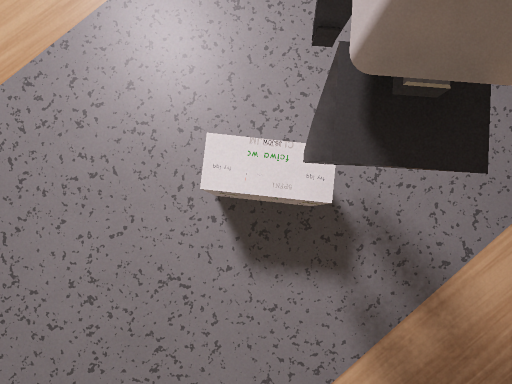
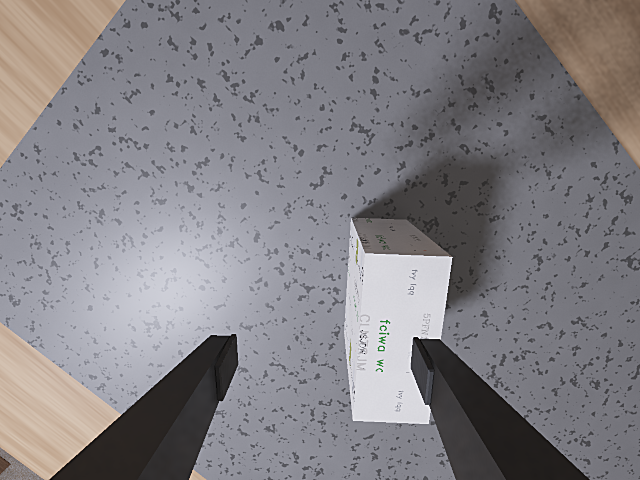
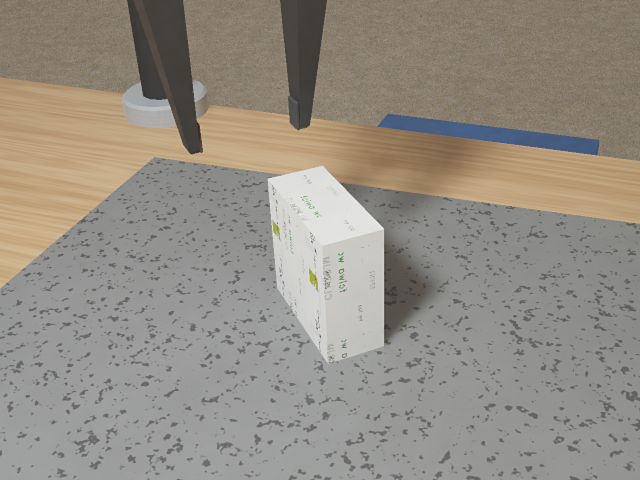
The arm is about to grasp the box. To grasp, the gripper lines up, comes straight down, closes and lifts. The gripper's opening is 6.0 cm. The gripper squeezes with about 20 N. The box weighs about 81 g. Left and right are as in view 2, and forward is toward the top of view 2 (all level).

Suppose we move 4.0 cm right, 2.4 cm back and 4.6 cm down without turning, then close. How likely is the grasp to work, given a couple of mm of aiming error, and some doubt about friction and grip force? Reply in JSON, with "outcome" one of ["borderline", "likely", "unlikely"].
{"outcome": "borderline"}

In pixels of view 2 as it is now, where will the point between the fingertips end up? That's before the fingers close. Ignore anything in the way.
(405, 341)

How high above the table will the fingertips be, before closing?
8.6 cm
